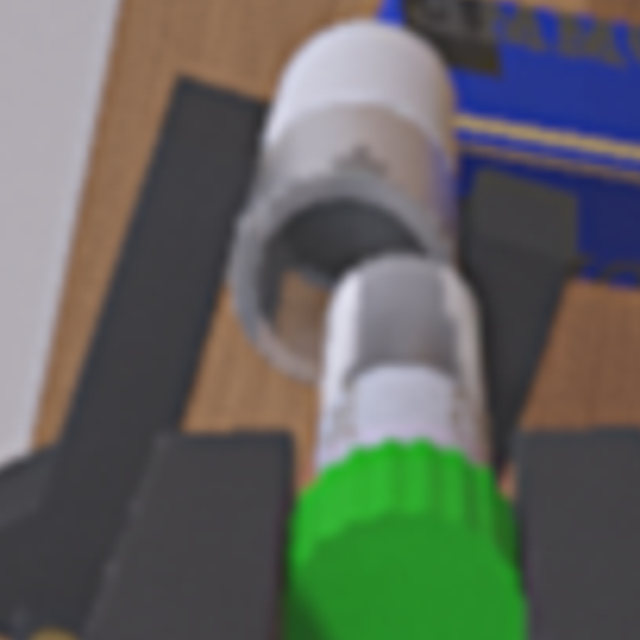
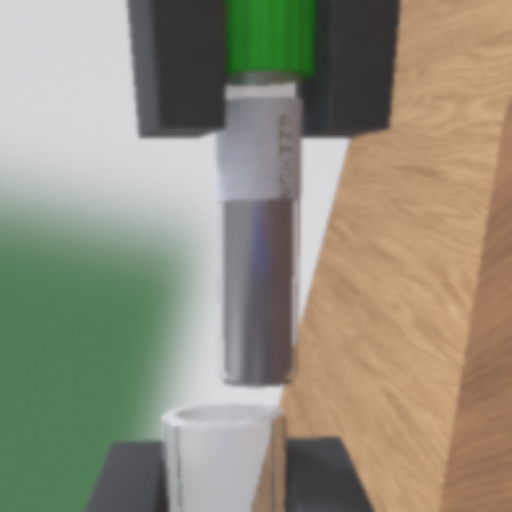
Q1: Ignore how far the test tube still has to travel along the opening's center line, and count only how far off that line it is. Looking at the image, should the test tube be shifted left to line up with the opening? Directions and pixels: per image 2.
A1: Yes
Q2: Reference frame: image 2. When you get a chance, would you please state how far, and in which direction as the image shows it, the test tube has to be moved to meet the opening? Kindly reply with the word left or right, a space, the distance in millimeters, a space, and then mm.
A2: left 4.5 mm
